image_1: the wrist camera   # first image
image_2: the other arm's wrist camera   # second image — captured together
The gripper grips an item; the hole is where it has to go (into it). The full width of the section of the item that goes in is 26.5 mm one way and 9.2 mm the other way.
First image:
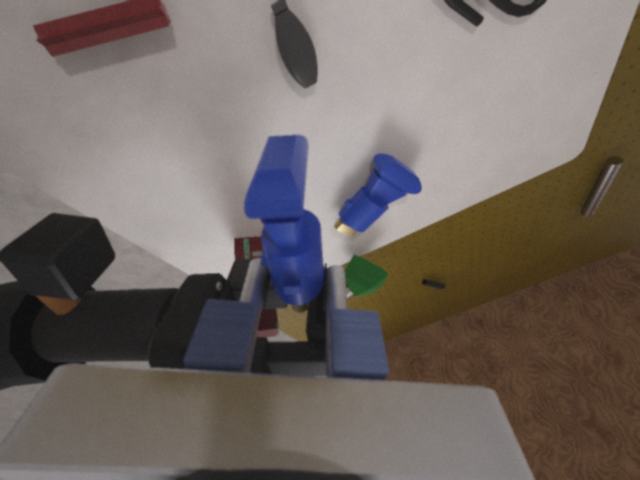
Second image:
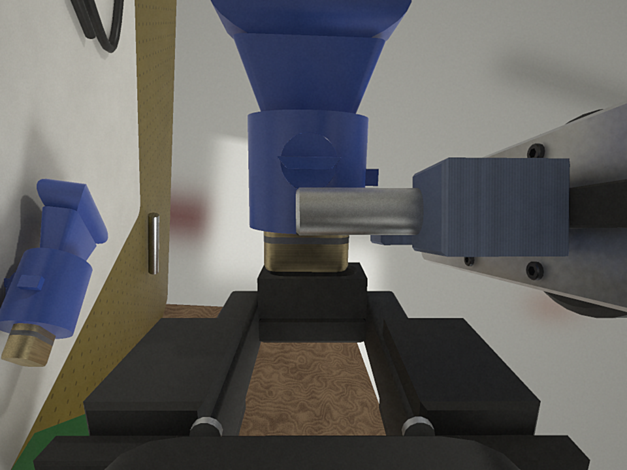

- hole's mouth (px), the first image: (325, 301)
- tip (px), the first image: (301, 293)
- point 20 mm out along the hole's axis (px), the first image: (322, 277)
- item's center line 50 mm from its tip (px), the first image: (290, 221)
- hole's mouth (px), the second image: (312, 269)
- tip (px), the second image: (306, 267)
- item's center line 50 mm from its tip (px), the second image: (308, 101)
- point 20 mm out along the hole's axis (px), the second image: (312, 214)
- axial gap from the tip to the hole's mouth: 5 mm
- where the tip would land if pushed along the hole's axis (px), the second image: (306, 282)
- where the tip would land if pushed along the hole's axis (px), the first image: (302, 298)
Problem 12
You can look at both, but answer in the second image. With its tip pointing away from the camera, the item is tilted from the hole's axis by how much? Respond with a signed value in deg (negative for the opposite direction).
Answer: -1
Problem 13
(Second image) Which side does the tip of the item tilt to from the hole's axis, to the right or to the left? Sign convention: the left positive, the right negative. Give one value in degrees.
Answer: 1
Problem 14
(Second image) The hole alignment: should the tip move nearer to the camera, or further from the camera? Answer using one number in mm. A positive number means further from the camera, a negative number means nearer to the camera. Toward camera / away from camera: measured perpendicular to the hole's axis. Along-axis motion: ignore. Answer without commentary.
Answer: 13
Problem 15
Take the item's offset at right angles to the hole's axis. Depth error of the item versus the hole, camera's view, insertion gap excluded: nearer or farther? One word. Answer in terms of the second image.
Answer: nearer
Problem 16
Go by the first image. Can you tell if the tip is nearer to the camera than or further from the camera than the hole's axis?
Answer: further
